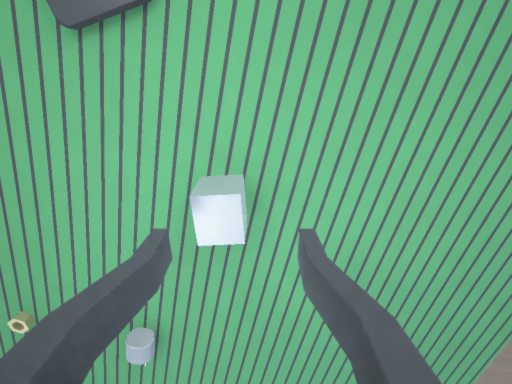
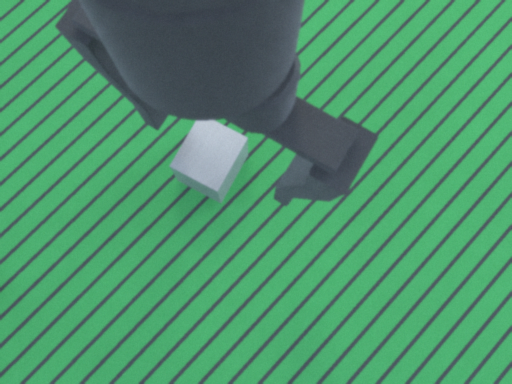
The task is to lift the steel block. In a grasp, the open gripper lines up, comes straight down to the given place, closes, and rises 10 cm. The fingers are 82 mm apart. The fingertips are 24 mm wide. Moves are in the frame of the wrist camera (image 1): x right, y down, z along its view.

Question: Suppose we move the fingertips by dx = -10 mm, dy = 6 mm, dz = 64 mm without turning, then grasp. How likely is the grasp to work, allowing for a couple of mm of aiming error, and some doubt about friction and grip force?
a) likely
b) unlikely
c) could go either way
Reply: c

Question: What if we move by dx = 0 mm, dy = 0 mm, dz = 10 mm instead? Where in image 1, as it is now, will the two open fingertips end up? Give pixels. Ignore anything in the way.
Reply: [174, 241] and [296, 241]

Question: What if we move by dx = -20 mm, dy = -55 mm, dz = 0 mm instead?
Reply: [139, 159] and [267, 158]

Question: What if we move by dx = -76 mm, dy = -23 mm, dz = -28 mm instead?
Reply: [13, 212] and [164, 212]

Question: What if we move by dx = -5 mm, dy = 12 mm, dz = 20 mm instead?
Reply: [172, 256] and [287, 256]

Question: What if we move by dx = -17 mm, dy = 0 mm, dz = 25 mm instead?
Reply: [157, 238] and [269, 238]

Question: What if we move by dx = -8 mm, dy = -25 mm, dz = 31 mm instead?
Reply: [172, 203] and [281, 203]

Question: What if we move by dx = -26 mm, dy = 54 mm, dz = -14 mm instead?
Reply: [120, 339] and [258, 339]
